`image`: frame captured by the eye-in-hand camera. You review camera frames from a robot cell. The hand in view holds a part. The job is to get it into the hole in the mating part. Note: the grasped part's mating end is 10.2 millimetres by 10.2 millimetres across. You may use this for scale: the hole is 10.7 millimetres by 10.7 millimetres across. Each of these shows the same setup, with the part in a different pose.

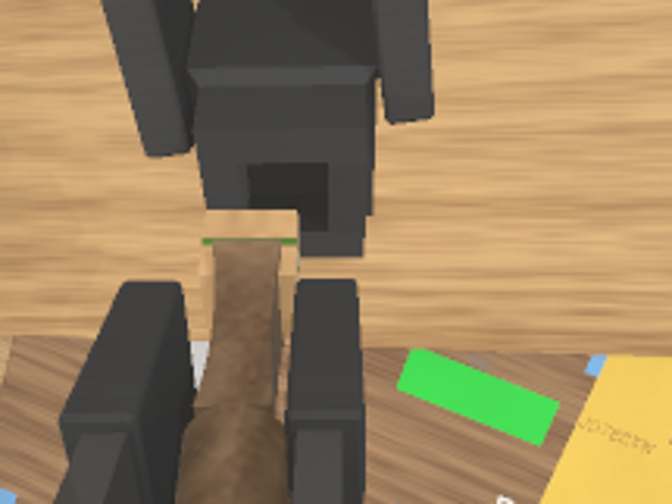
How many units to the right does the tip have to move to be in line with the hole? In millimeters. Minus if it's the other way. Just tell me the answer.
3.3

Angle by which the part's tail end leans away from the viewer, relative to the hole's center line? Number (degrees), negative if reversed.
0

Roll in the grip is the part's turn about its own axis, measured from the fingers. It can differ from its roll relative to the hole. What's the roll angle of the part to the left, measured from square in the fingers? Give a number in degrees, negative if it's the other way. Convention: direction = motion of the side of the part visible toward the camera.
-1

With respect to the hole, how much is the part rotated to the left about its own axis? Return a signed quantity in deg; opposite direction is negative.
-1

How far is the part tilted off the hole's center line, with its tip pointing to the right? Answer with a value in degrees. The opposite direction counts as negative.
0
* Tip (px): (255, 241)
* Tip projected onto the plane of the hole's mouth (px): (259, 192)
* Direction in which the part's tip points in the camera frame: [-0.01, -0.81, 0.59]

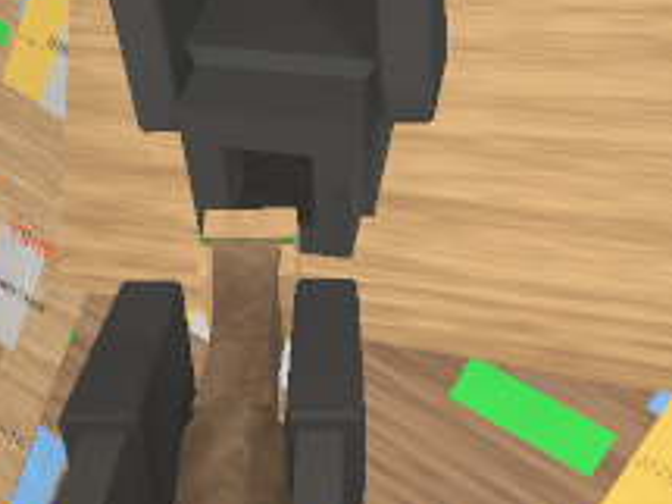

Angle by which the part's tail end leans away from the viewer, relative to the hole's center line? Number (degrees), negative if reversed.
-4

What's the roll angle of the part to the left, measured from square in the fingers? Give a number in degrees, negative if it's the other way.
0

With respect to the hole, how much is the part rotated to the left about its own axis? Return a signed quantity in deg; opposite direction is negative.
0

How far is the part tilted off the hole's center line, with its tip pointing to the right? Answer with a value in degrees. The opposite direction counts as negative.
-10
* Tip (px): (255, 241)
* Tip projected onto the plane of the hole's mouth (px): (269, 199)
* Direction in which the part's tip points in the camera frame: [-0.01, -0.81, 0.59]

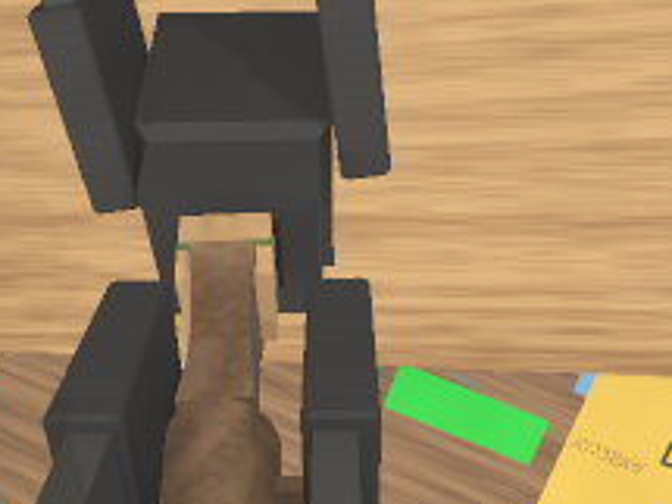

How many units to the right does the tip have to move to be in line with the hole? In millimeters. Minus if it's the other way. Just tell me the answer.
0.9

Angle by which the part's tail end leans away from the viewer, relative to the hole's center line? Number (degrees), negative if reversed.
-3

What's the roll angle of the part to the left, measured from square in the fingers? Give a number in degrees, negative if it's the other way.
0

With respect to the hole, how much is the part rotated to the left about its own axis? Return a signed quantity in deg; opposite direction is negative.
0

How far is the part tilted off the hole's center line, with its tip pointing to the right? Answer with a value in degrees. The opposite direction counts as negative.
-2
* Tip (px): (230, 247)
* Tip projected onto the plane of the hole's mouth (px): (230, 243)
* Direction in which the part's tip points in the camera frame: [-0.06, -0.78, 0.62]
